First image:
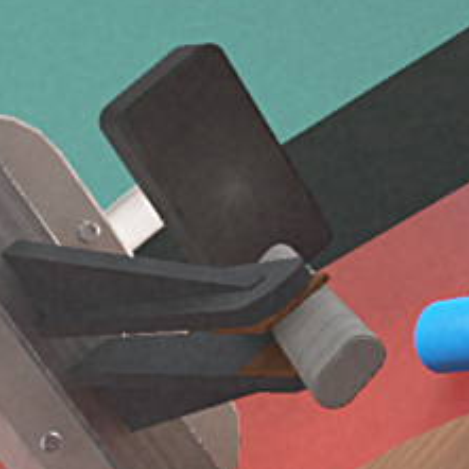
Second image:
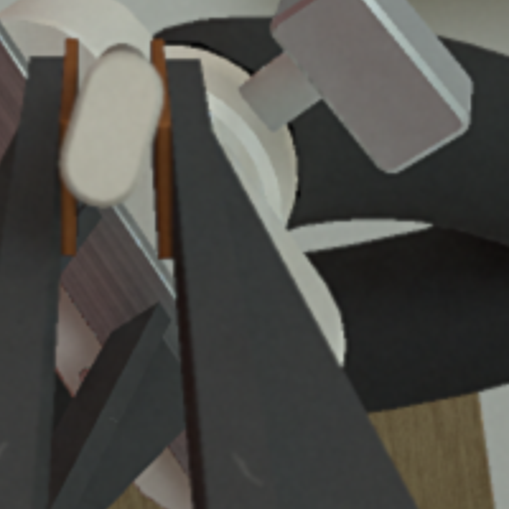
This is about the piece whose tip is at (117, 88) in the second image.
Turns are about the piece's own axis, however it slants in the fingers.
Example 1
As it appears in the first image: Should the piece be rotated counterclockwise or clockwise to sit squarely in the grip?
clockwise
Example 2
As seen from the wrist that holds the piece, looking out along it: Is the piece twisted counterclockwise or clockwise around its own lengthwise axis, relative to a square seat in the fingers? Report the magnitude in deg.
17 degrees clockwise
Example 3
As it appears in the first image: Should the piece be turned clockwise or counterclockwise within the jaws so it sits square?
clockwise
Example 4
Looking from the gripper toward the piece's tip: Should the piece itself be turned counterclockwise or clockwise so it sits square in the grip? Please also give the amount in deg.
17 degrees counterclockwise
